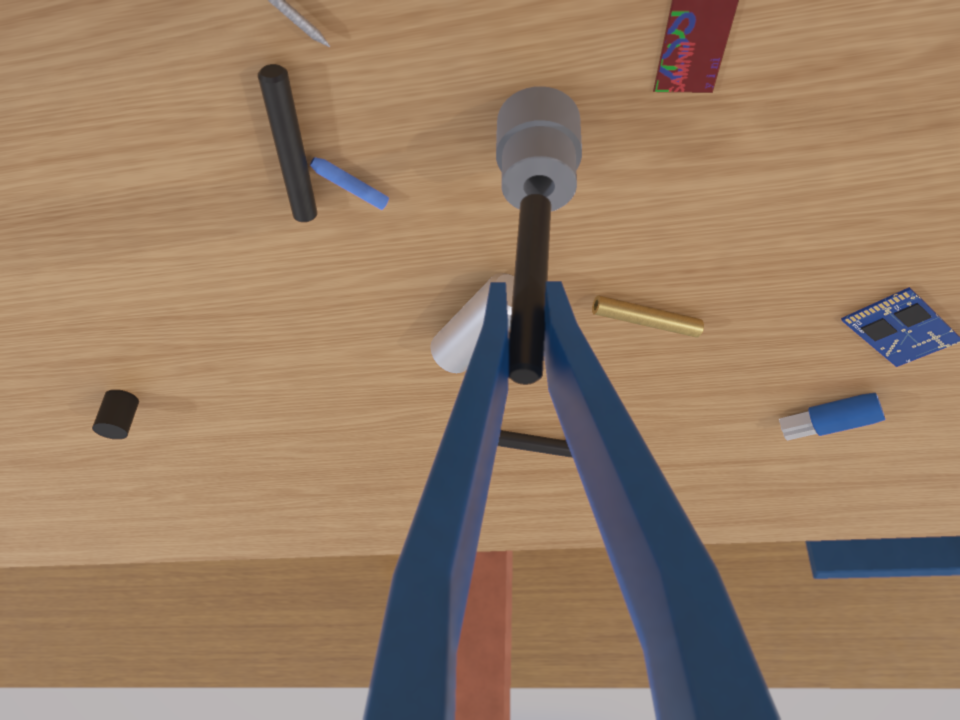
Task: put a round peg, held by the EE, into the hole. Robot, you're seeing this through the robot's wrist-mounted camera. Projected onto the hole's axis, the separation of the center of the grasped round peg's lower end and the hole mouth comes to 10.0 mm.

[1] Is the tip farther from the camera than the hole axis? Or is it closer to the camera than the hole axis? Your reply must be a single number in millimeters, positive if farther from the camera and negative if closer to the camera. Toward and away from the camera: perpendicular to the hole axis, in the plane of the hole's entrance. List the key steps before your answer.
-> Tip at [535, 202], hole at [539, 186]
Gap along the axis ≈ 10.0 mm
Pushed straight in, it lands at [535, 179]
Its miss has a component of 8.0 px closer to the camera
Scale that way ≈ 2.55 px/mm
Offset = 8.0 / 2.55 = 3.1 mm
So: -3.1

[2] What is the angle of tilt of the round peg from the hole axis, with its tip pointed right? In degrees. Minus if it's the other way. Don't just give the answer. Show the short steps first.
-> Tip at [535, 202]
50 mm back along its center line: [526, 343]
If it were straight, that would be at [536, 343]
The difference has a component of 10.1 px left
At about 3.99 px/mm, that's 10.1 / 3.99 = 2.5 mm
Its tail end leans asin(2.5 / 50) = 3° that way, so its tip points right
So: +3

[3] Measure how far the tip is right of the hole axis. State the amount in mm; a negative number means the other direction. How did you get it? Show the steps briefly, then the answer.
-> Tip at [535, 202], hole at [539, 186]
Gap along the axis ≈ 10.0 mm
Pushed straight in, it lands at [535, 179]
Its miss has a component of 3.3 px left
Scale that way ≈ 3.37 px/mm
Offset = 3.3 / 3.37 = 1.0 mm
So: -1.0

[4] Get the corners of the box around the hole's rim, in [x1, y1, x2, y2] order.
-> [523, 174, 554, 198]

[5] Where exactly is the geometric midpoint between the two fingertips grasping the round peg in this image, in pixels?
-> [525, 316]

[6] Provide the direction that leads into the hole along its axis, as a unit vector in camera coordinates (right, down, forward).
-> [0.04, -0.82, 0.57]

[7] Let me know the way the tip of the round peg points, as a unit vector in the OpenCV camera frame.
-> [0.09, -0.82, 0.56]

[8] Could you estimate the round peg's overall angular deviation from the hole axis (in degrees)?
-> 3
